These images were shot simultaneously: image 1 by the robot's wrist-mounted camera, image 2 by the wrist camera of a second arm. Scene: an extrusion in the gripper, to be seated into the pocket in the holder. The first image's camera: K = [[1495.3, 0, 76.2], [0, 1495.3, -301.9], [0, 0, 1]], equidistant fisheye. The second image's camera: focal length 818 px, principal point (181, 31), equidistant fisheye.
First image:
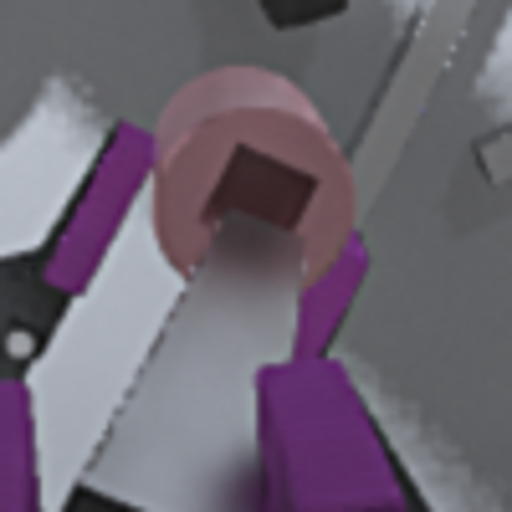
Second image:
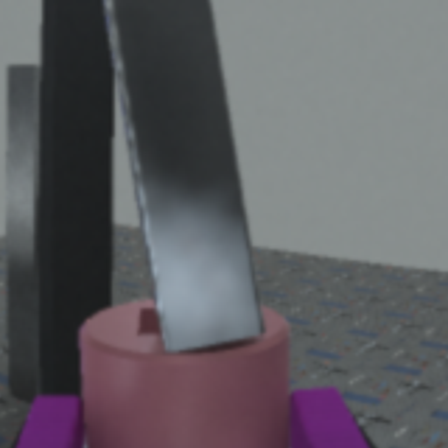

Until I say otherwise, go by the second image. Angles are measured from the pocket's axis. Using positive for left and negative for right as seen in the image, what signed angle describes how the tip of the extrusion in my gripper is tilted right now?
-8°

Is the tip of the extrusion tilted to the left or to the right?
The tip is tilted to the right.

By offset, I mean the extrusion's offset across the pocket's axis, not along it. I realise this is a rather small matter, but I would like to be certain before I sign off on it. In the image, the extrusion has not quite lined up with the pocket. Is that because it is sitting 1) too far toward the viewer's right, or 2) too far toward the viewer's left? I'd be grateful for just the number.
1

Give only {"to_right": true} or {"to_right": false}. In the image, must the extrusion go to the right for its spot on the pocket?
{"to_right": false}

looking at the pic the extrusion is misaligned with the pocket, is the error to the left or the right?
to the right

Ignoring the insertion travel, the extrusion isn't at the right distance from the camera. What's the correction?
Move it farther from the camera.
